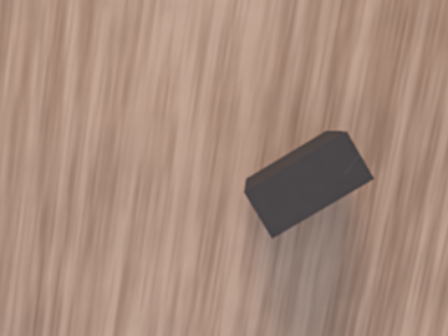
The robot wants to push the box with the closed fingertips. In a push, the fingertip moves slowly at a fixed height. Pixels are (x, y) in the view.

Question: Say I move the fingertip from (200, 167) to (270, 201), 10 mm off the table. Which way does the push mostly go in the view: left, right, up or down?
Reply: right

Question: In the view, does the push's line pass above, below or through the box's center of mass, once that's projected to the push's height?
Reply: Below it

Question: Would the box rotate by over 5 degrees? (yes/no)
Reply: yes
